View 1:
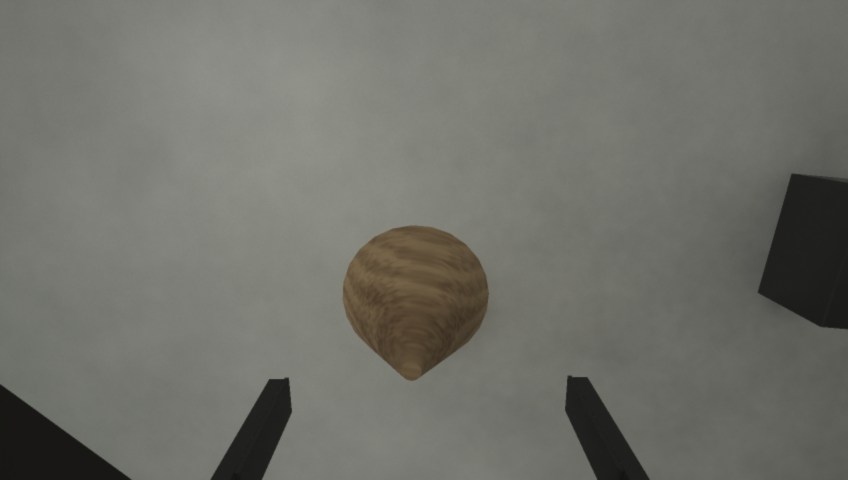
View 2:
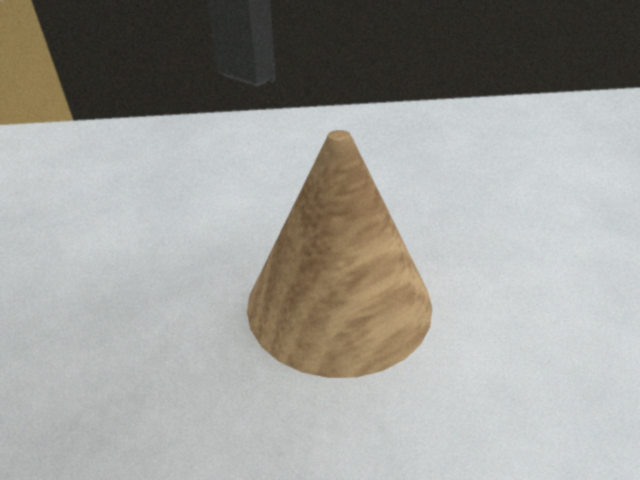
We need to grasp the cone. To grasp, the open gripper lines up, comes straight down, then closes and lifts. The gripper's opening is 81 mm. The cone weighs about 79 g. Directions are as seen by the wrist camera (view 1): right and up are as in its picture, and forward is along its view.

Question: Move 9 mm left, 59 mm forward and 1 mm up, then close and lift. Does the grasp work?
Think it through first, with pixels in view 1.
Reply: Open fingertips: (307, 345) and (501, 344)
Their height above the table: 56 mm
Way in: clear.
The fingers overlap it by 21 mm from their tips.
Width at the pads: 25 mm
Once gripped, the pads press on it about 25° from head-on.
Weight: about 79 g
Center of mass: (414, 312), 1 mm horizontally from the middle of where it's gripped
The pads can hold that.
Answer: Yes.

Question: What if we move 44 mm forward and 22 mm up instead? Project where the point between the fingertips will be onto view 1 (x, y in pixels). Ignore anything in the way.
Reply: (427, 301)

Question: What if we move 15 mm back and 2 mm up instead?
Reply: (427, 404)
